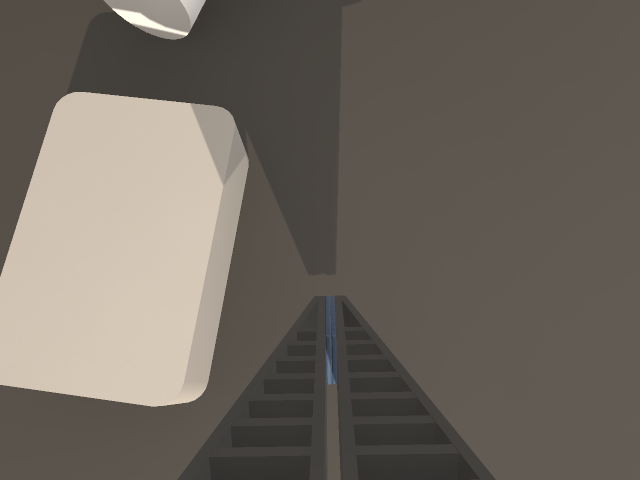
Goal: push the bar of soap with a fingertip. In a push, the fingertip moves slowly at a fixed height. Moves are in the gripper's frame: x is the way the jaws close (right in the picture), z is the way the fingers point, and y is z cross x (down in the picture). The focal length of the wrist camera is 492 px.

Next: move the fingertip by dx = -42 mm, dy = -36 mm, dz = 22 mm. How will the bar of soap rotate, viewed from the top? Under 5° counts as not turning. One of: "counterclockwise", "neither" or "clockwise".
counterclockwise

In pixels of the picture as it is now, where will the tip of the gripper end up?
[195, 187]

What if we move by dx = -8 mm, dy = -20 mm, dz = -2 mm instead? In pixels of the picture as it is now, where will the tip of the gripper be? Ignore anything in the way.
[301, 253]

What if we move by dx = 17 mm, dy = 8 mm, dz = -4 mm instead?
[389, 347]
